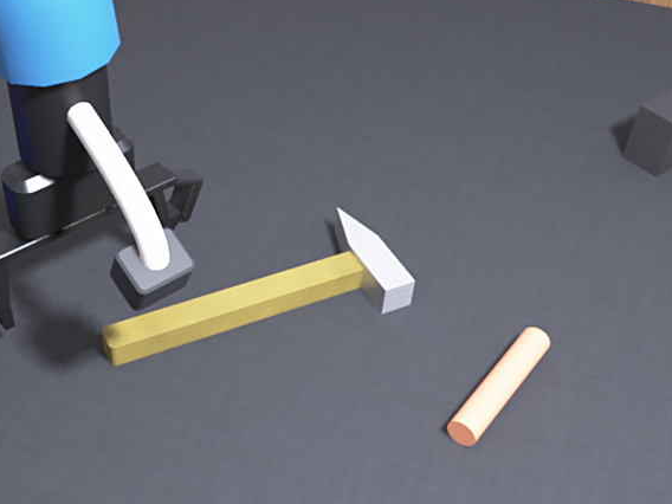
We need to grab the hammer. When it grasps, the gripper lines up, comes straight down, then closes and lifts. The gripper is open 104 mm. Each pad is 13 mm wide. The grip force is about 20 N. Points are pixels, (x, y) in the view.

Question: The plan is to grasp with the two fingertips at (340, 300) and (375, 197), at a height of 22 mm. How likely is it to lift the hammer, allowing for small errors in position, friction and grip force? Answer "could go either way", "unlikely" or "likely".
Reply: could go either way
